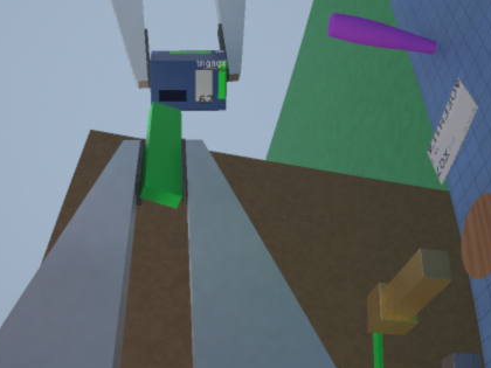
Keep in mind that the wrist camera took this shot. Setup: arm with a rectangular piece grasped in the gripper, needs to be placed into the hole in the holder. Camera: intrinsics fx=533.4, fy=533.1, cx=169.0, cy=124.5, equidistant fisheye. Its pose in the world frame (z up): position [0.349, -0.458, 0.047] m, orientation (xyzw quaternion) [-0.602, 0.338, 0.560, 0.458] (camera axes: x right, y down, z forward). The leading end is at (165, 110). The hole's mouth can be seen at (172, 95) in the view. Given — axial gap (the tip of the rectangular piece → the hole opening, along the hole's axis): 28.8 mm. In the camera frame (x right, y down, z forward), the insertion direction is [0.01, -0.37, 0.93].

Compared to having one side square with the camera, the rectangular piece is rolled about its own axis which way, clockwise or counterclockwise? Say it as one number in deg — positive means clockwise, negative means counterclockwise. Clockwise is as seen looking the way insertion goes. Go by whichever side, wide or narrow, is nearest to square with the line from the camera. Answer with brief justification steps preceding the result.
Across its leading end, its midline runs from (151, 106) to (179, 115)
Square to the camera, that would run from (150, 109) to (180, 111)
So it's rolled about 17° clockwise
=> 17

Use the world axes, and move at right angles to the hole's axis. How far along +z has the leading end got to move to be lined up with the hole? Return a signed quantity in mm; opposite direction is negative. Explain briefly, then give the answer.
Move right ≈ 3.2 mm, along [0.11, 0.10, -0.99]
Move to the far side ≈ 3.0 mm, along [-0.99, 0.01, -0.11]
z: 3.2 × -0.99 + 3.0 × -0.11 = -3.5 mm
=> -3.5

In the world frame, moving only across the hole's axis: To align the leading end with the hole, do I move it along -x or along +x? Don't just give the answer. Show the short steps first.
Move right ≈ 3.2 mm, along [0.11, 0.10, -0.99]
Move to the far side ≈ 3.0 mm, along [-0.99, 0.01, -0.11]
x: 3.2 × 0.11 + 3.0 × -0.99 = -2.6 mm
=> -x

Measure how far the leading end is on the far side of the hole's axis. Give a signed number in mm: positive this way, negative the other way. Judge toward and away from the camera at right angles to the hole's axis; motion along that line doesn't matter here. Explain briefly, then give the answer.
Leading end at (165, 110), hole at (172, 95)
Gap along the axis ≈ 28.8 mm
Pushed straight in, it lands at (166, 89)
Its miss has a component of 6.1 px to the near side
Scale that way ≈ 2.05 px/mm
Offset = 6.1 / 2.05 = 3.0 mm
=> -3.0

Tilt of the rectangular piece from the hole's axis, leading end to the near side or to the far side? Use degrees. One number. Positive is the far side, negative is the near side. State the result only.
-6

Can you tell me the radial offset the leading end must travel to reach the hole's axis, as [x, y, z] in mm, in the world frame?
[-2.6, 0.3, -3.5]

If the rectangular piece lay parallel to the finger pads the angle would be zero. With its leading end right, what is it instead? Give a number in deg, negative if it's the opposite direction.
0

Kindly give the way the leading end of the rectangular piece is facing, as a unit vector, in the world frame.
[0.10, 0.99, 0.11]

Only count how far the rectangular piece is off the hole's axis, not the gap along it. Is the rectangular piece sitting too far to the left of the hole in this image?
Yes

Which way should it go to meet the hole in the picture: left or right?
Right

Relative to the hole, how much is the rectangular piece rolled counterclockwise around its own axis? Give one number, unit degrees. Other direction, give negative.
-20

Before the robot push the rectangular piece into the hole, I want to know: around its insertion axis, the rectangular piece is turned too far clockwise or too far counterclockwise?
Too far clockwise

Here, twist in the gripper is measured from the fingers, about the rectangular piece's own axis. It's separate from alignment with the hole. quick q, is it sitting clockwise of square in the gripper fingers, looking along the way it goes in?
yes

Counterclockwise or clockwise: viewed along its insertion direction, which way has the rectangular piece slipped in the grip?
It has slipped clockwise in the grip.

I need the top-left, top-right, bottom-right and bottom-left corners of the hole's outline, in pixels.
(158, 90), (186, 89), (186, 101), (159, 101)

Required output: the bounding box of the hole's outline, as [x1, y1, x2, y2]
[158, 89, 186, 101]

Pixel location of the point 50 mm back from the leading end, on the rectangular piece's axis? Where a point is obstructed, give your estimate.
(162, 176)

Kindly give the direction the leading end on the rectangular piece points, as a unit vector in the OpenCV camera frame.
[0.01, -0.46, 0.89]

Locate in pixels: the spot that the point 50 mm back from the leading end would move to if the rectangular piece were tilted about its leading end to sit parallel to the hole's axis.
(162, 163)
